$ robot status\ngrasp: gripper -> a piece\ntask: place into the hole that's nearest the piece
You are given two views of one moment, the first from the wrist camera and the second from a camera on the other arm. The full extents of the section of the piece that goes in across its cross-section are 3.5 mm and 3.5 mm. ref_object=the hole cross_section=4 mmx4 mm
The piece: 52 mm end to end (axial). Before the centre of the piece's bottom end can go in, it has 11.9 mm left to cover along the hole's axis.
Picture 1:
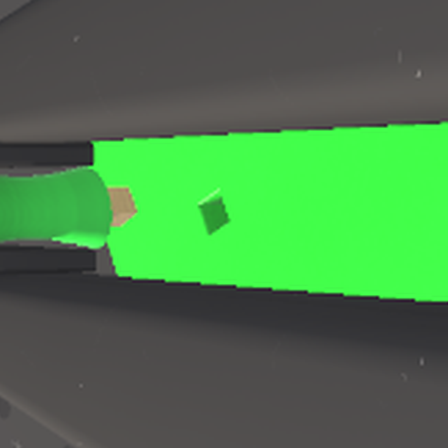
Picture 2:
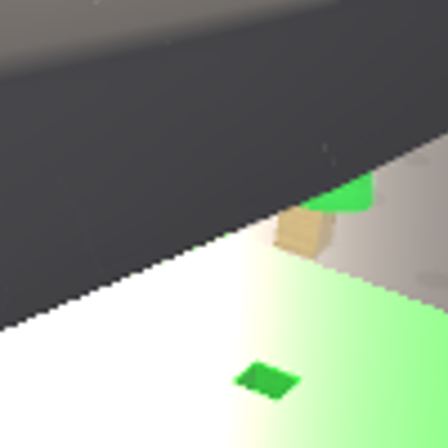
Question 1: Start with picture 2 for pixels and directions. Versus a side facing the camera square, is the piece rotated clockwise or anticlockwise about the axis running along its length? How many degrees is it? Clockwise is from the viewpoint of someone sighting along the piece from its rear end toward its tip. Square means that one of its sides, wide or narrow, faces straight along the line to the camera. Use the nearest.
Can't tell exactly from this view: probably between 25 degrees clockwise and 22 degrees anticlockwise. A closer look or another angle would help.
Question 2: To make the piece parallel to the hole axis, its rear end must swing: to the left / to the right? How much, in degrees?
0 degrees
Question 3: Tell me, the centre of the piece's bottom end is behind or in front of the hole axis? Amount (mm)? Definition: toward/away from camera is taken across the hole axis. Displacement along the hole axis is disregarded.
In front, 0.4 mm
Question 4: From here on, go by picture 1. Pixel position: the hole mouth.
(213, 212)
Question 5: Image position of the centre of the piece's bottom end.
(125, 206)
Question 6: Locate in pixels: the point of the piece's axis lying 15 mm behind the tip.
(14, 207)
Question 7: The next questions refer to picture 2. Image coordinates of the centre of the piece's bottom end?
(302, 245)
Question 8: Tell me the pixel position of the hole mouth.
(267, 380)
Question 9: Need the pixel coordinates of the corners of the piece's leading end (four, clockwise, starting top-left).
(273, 247), (291, 230), (331, 244), (313, 260)
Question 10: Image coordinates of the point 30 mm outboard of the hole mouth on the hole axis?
(329, 25)
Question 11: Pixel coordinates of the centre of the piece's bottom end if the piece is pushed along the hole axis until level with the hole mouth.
(278, 384)
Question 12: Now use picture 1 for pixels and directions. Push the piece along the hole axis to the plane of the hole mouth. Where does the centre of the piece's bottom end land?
(211, 205)
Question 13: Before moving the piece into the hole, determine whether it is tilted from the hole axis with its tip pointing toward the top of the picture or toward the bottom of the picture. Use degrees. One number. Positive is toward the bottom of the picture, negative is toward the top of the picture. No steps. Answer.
0
